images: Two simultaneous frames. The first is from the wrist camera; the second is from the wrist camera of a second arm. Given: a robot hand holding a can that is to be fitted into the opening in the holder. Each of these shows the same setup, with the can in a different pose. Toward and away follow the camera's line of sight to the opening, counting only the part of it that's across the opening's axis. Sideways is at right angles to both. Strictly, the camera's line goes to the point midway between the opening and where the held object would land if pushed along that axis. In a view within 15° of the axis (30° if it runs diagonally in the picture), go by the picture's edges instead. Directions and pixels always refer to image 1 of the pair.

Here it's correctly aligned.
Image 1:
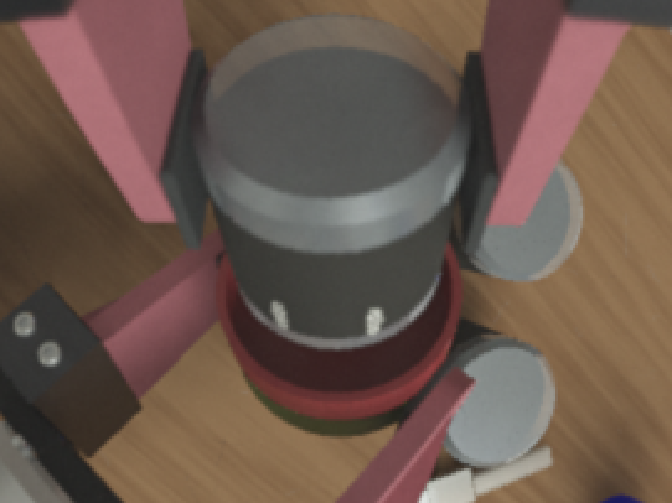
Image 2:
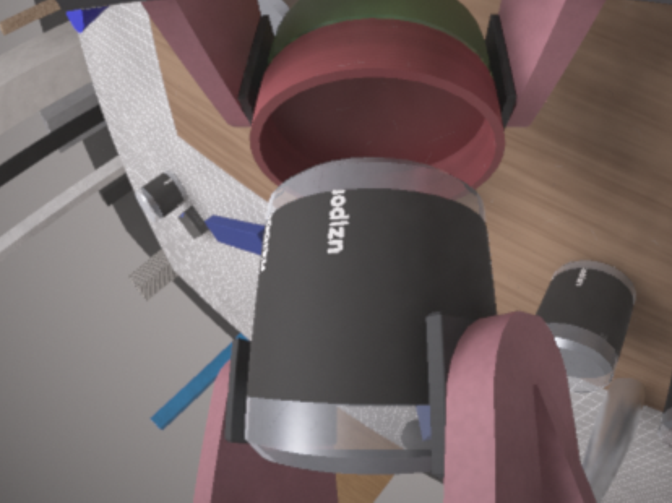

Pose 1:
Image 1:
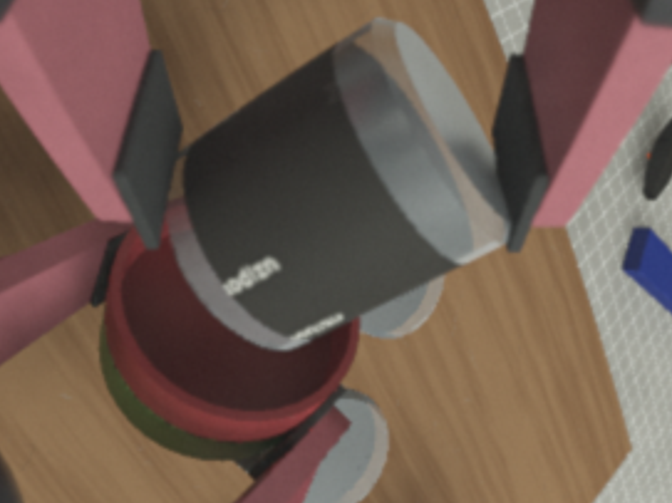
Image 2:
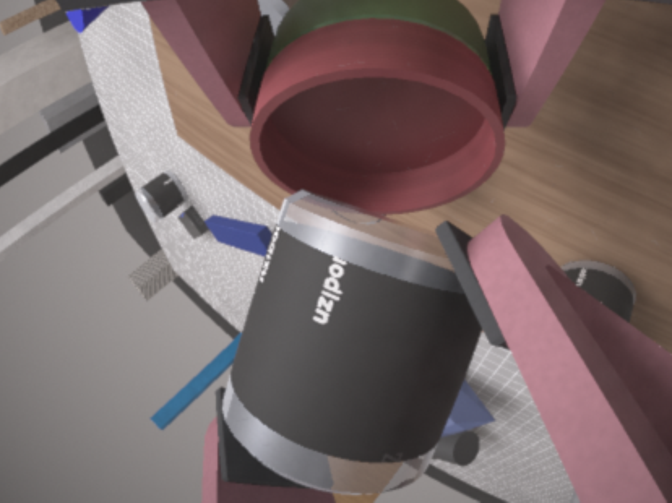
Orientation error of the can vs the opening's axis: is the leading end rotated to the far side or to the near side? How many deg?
near side, 18°

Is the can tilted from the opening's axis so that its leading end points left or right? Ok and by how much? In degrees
left, 27°

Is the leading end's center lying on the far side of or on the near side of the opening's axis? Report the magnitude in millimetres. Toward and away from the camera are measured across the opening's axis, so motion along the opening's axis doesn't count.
near side, 1.3 mm

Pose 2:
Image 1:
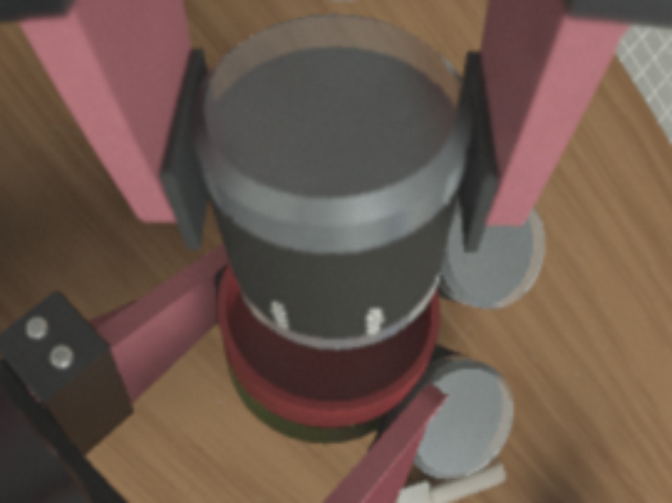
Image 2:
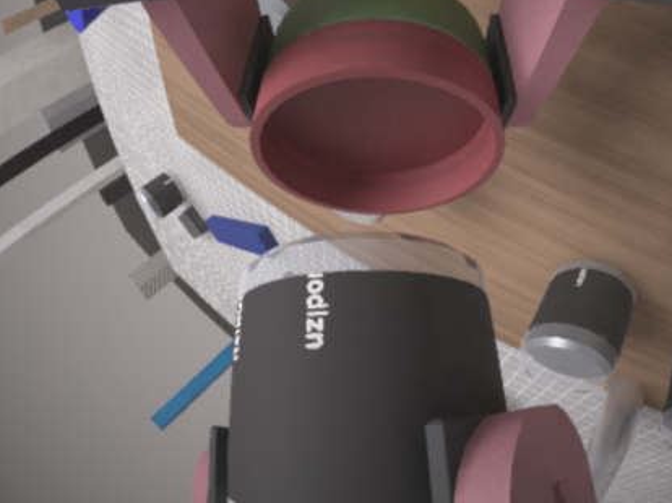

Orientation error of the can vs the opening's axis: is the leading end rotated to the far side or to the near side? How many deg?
far side, 2°

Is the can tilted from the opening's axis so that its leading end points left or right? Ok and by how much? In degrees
right, 5°

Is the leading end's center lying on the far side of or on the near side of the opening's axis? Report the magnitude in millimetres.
near side, 2.9 mm

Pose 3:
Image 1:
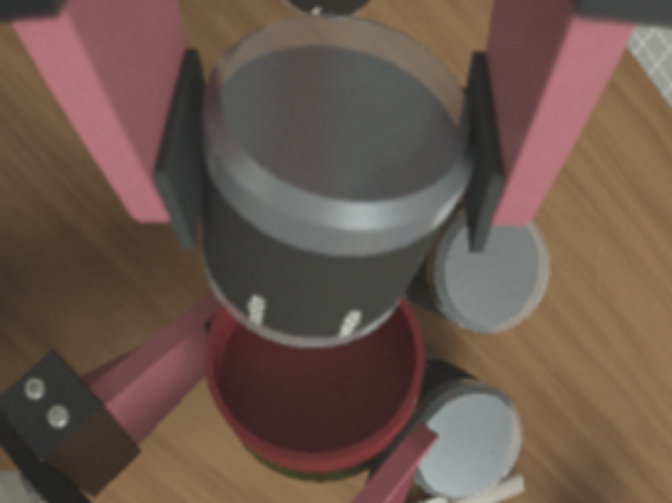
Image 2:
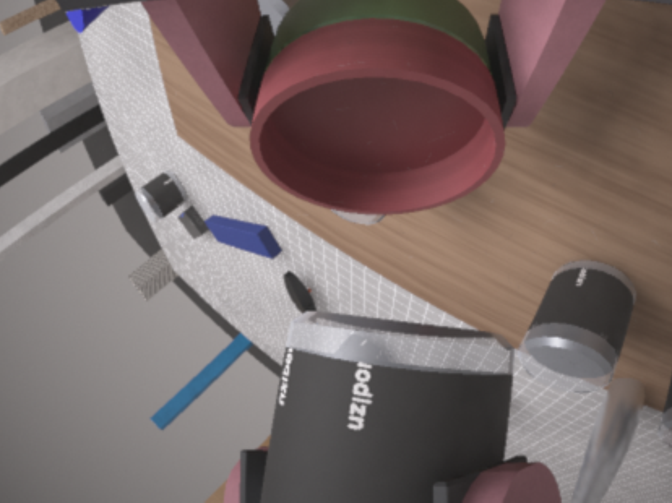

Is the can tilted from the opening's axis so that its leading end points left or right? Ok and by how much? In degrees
left, 11°

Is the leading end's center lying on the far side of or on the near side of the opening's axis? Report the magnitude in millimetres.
far side, 6.3 mm

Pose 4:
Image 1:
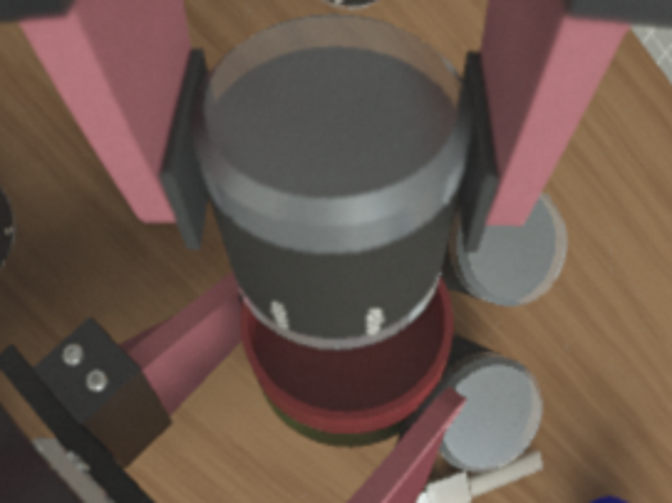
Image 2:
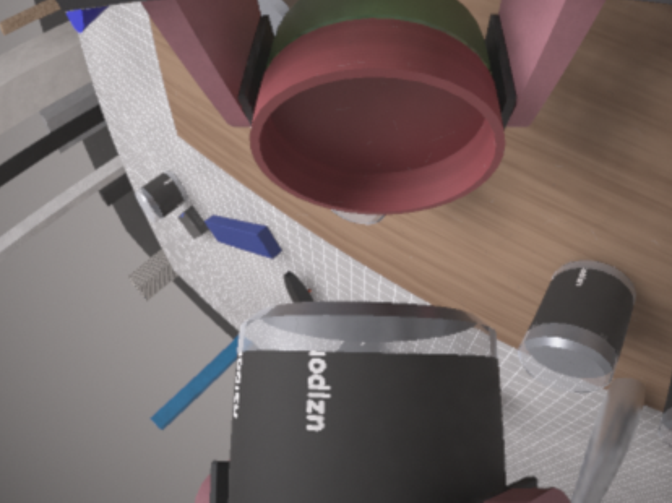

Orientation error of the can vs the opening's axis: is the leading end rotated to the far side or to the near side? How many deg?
0°

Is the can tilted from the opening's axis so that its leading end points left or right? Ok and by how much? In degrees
left, 1°

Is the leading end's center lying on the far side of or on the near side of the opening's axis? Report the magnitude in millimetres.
near side, 2.4 mm

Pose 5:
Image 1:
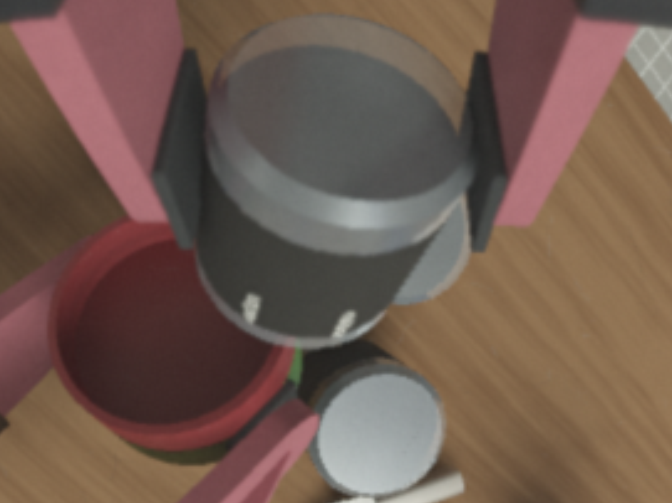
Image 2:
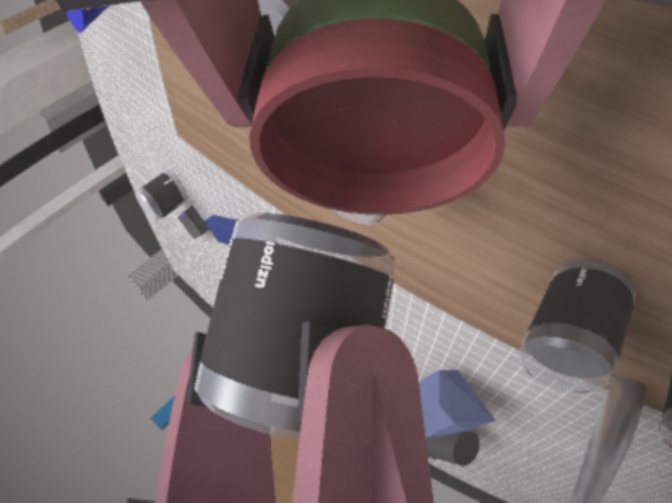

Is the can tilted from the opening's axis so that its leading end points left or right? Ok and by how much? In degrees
left, 13°
